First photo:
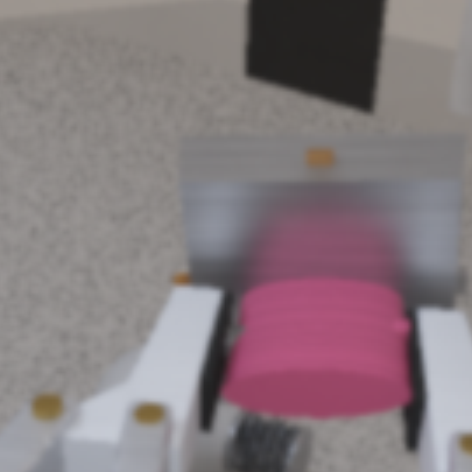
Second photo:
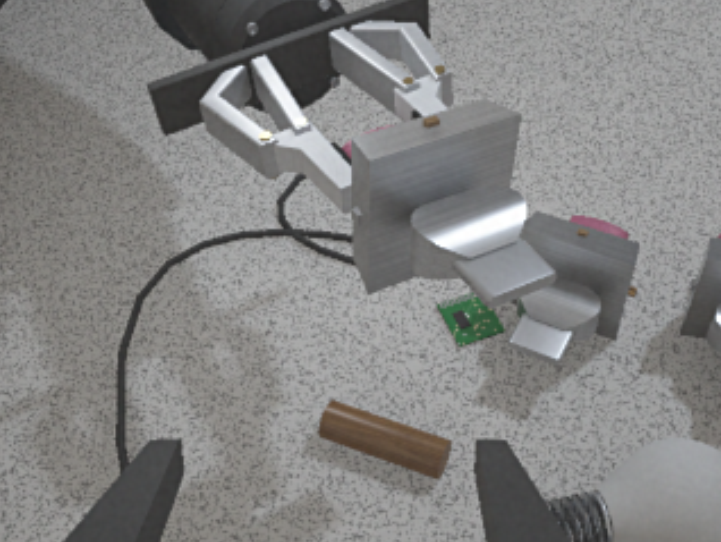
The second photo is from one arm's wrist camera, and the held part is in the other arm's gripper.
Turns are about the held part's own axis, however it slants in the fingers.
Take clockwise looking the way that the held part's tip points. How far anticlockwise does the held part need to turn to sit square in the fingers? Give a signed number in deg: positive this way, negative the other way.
-6

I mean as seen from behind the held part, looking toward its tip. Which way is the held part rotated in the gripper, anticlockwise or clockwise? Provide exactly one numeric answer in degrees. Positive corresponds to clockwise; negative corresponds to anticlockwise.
-6

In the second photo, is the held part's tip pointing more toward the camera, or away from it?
Toward

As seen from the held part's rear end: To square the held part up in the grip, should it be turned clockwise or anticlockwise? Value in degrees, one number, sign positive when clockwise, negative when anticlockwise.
6
